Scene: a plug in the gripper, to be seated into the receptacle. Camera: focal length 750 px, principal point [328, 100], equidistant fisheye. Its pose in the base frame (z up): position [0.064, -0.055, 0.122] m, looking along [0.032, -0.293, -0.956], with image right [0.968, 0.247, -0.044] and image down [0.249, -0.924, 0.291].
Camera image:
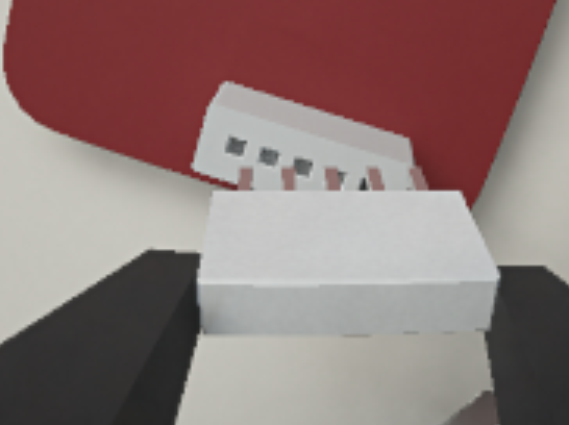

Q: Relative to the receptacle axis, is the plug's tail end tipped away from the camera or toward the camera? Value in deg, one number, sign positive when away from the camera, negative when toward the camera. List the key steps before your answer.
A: Leading end at [330, 173]
20 mm back along its center line: [343, 260]
If it were straight, that would be at [321, 251]
The difference has a component of 5.9 px away from the camera
At about 8.99 px/mm, that's 5.9 / 8.99 = 0.7 mm
Its tail end leans asin(0.7 / 20) = 2° that way, so its leading end points toward the camera
=> 2
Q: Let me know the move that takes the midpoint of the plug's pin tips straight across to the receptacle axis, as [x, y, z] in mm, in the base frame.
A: [-3.0, -7.5, 0.0]
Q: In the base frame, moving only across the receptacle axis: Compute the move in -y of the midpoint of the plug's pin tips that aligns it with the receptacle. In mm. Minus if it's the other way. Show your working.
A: Move right ≈ -3.7 mm, along [1.00, 0.10, 0.00]
Move away from the camera ≈ 7.2 mm, along [0.10, -1.00, 0.00]
y: -3.7 × 0.1 + 7.2 × -1.0 = -7.6 mm
=> 7.6
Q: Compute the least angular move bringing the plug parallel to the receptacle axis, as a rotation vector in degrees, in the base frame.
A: [-1, -6, 0]
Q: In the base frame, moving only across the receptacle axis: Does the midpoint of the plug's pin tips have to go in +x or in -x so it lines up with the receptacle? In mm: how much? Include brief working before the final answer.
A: Move right ≈ -3.7 mm, along [1.00, 0.10, 0.00]
Move away from the camera ≈ 7.2 mm, along [0.10, -1.00, 0.00]
x: -3.7 × 1.0 + 7.2 × 0.1 = -3.0 mm
=> -x, 3.0 mm
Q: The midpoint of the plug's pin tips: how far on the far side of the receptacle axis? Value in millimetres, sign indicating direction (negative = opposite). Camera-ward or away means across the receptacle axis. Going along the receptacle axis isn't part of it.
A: -7.2
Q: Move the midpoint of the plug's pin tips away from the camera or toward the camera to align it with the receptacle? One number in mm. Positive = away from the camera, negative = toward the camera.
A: 7.2
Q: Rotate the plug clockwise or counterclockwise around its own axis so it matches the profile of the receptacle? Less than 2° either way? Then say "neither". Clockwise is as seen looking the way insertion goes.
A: clockwise
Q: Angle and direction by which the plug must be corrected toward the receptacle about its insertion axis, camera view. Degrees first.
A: 16° clockwise
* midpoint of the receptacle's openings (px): [302, 168]
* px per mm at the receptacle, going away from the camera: 6.3
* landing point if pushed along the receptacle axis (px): [335, 126]
